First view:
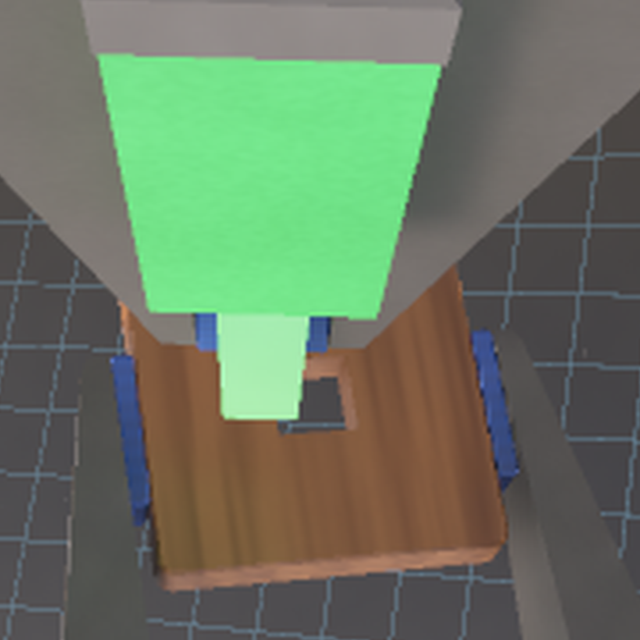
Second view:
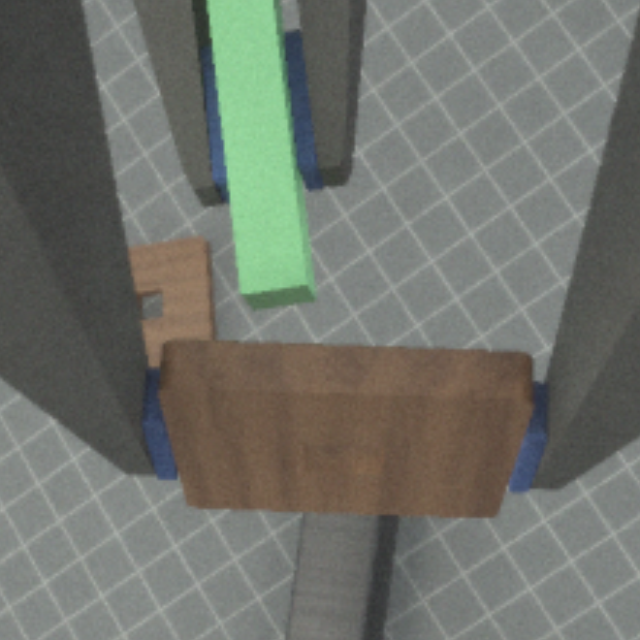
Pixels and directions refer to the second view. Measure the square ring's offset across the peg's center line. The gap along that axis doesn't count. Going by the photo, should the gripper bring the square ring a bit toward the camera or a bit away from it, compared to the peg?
A bit toward the camera, 1.1 mm.
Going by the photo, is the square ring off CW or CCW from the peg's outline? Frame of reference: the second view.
It's off 8.7° CW.
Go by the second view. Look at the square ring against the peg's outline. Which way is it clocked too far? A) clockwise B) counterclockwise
A
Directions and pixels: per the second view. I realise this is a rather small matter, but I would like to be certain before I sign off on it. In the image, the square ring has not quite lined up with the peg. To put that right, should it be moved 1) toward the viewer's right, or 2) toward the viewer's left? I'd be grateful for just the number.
2
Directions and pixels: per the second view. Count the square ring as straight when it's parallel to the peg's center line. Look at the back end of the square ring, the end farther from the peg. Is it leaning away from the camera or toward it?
Toward it
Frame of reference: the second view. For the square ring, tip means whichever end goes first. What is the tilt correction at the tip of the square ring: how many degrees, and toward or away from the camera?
11.1° toward the camera
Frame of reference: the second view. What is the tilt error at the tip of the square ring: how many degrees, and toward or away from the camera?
11.1° away from the camera
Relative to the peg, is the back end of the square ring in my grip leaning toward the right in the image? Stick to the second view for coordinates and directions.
No
